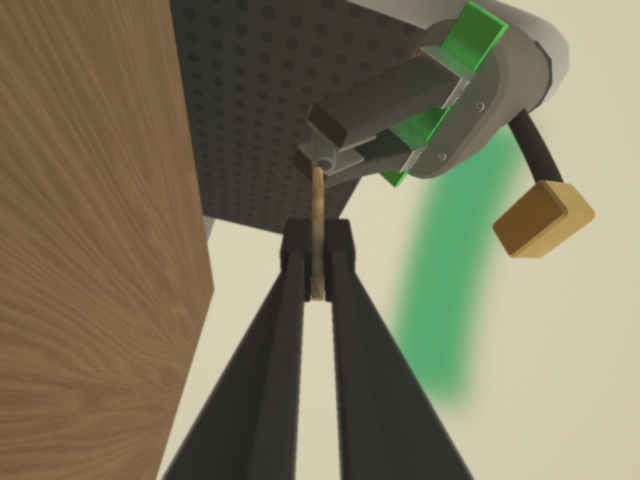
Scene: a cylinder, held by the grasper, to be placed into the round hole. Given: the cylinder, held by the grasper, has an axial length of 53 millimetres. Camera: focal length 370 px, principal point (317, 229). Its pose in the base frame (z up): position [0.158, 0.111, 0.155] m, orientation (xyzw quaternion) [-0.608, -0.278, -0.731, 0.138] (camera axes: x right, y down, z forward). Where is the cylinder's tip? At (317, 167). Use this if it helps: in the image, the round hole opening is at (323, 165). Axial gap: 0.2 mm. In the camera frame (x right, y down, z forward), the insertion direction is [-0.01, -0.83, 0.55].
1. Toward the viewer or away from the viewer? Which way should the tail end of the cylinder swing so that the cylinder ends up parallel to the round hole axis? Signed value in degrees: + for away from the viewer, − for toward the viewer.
-11
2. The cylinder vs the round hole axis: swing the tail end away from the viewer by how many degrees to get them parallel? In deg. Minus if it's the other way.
-11
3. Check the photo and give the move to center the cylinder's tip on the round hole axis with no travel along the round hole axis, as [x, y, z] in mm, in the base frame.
[-1.4, 0.3, 2.1]
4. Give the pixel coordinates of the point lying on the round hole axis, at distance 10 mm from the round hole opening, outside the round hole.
(324, 184)
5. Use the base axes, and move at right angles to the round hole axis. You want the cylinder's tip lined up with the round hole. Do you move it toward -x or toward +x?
-x
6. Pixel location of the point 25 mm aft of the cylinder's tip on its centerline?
(317, 224)
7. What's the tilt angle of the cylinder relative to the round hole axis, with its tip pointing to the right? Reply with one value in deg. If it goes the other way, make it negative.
+1
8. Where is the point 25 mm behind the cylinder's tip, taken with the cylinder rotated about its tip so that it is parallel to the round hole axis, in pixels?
(318, 218)
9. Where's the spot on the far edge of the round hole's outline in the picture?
(323, 170)
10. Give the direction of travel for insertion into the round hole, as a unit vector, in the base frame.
[0.00, 0.99, -0.15]
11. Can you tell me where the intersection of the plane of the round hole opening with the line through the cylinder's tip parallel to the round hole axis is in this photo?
(317, 167)
